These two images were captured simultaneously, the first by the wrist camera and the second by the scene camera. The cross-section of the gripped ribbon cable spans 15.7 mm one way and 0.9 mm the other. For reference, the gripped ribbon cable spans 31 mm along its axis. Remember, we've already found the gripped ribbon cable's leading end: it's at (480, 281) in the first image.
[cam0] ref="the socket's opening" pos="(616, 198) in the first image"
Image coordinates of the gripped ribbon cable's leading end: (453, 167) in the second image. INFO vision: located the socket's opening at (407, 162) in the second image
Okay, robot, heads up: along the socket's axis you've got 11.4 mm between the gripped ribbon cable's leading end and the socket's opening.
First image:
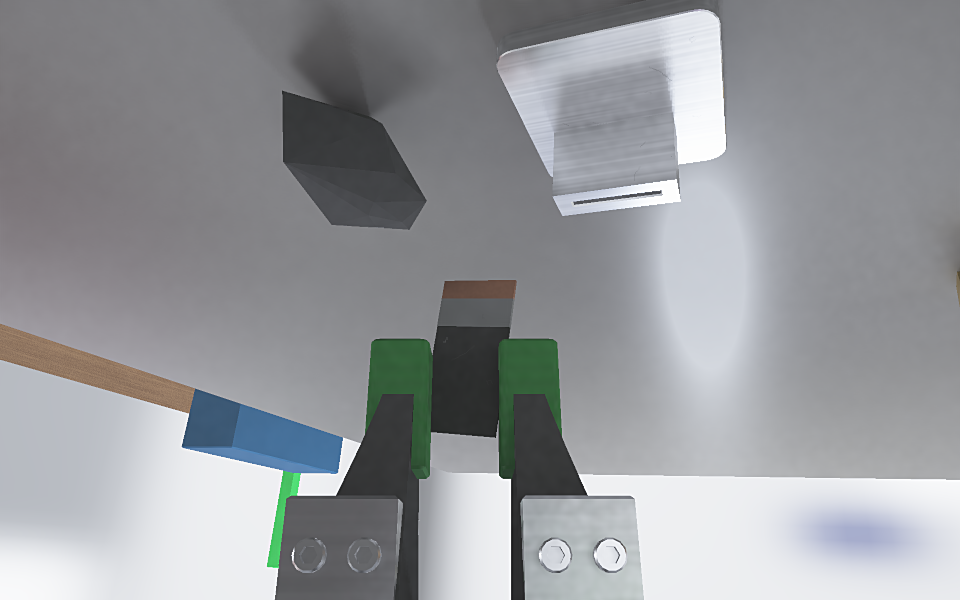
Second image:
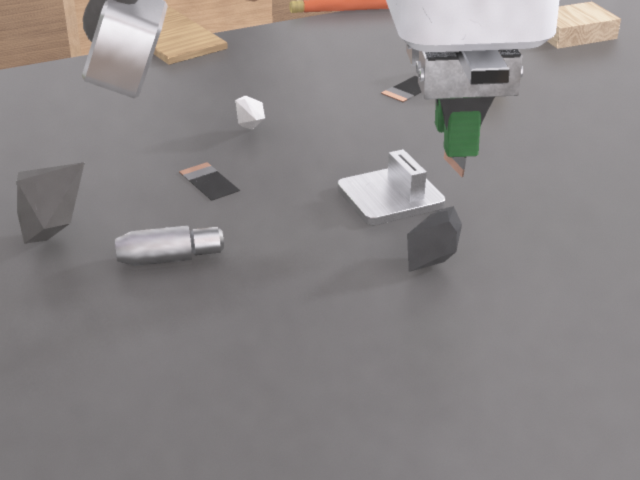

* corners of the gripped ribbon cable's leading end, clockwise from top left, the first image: (444, 280), (515, 279), (516, 281), (446, 282)
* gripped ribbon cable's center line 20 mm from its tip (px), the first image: (465, 375)
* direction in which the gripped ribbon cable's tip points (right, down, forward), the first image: [0.14, -0.93, 0.34]
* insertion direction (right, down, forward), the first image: [0.07, -0.93, 0.37]
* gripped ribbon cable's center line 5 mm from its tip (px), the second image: (454, 157)
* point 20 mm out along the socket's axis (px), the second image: (410, 123)
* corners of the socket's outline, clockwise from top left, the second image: (397, 154), (400, 153), (417, 170), (414, 170)
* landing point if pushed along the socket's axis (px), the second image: (451, 189)
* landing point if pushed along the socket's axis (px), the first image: (483, 231)

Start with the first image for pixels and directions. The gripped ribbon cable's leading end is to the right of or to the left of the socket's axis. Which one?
left

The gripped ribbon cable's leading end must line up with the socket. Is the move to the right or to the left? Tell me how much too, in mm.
26 mm right

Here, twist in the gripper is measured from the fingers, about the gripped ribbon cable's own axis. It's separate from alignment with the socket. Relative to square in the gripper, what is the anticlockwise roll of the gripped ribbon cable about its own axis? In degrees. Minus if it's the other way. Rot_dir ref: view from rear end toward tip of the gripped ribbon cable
21.4

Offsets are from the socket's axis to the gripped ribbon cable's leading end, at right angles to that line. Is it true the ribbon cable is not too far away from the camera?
No

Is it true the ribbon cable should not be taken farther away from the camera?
Yes

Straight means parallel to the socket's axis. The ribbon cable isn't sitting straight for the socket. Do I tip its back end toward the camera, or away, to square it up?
Toward

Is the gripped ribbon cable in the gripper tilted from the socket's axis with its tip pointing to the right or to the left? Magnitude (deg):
4.4° right

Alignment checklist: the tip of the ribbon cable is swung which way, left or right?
right

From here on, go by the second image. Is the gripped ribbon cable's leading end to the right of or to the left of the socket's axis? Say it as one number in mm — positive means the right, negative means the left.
21

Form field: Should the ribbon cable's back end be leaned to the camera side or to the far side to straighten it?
The back end should be leaned 3.9° to the far side.

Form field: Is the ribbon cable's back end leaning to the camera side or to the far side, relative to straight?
The back end leans 3.9° to the camera side.
